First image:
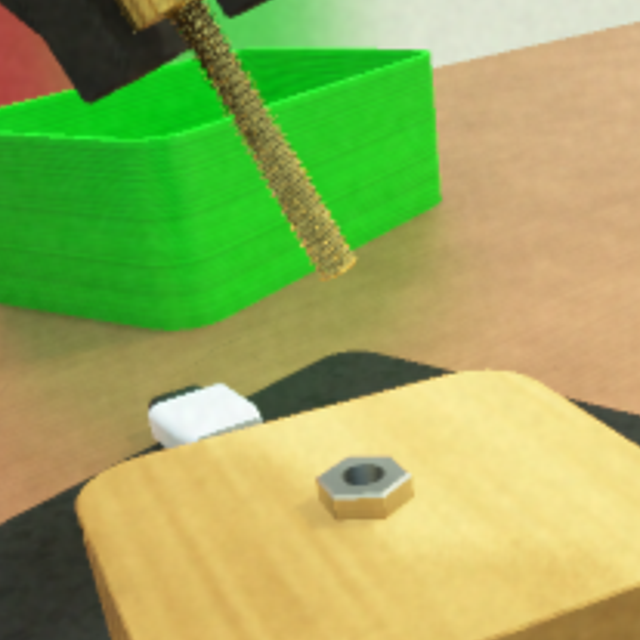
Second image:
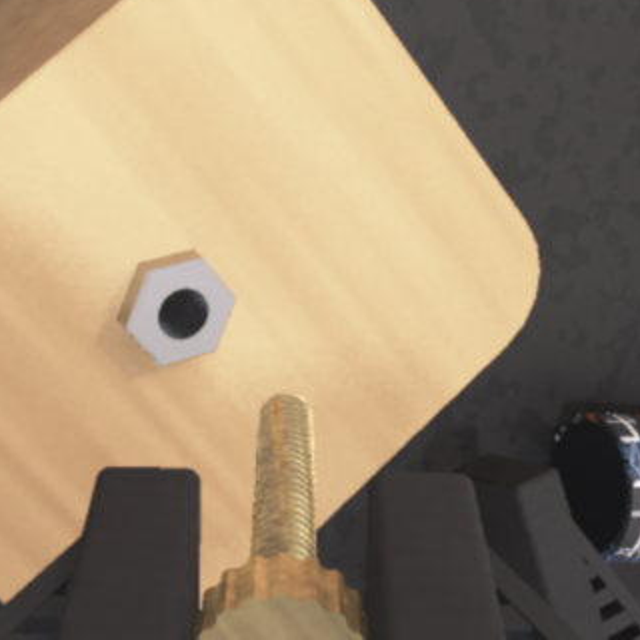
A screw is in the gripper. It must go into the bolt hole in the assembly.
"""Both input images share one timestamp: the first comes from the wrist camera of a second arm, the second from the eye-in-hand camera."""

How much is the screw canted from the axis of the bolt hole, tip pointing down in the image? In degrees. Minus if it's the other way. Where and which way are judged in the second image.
-2

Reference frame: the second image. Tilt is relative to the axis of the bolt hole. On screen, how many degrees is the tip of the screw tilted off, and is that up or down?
2°, up
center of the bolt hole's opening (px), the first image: (363, 474)
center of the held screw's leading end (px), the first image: (339, 269)
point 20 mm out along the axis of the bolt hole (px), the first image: (345, 326)
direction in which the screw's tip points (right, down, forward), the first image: [0.47, 0.79, 0.40]
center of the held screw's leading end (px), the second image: (286, 416)
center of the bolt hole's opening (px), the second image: (183, 314)
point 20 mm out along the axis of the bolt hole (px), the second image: (256, 387)
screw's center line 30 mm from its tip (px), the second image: (281, 616)
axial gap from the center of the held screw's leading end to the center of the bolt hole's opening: 26.8 mm
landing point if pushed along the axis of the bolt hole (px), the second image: (183, 313)
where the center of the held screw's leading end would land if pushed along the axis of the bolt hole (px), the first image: (363, 474)
